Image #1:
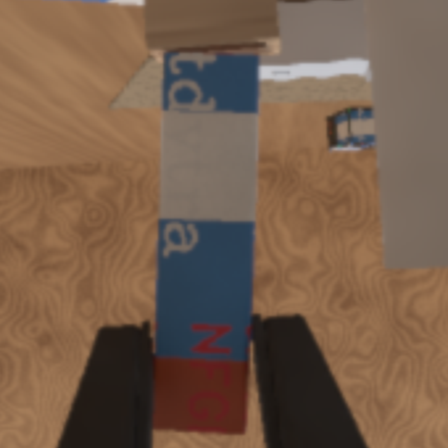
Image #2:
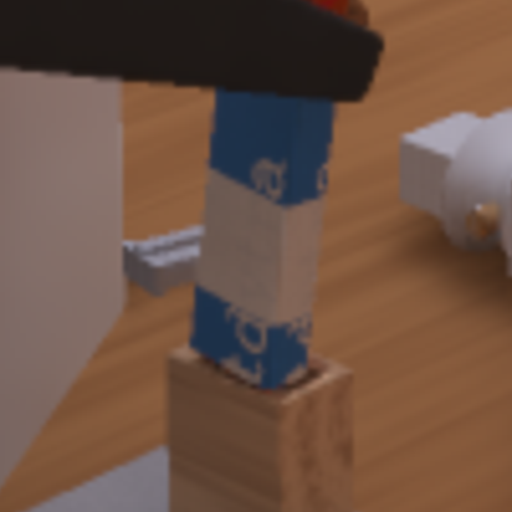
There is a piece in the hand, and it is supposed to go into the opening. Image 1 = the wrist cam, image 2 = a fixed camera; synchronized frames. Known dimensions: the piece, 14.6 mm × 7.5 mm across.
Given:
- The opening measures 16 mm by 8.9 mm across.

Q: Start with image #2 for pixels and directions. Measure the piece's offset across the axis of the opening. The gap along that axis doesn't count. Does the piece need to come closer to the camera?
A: No.
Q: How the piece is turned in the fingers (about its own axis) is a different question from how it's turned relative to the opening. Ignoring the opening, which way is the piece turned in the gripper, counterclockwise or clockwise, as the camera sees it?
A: It's turned counterclockwise in the gripper.
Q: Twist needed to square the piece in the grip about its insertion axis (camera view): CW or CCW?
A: CW
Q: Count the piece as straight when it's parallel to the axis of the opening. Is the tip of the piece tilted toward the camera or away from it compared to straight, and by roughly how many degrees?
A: Away from the camera, 2.2°
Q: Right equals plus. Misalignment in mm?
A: -1.5 mm
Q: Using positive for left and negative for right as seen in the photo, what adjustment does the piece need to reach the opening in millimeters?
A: -1.5 mm
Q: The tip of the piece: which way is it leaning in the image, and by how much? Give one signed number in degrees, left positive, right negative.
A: 5.9°
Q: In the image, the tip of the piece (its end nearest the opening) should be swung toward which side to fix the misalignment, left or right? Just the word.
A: right
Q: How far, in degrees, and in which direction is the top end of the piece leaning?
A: 5.9° to the right
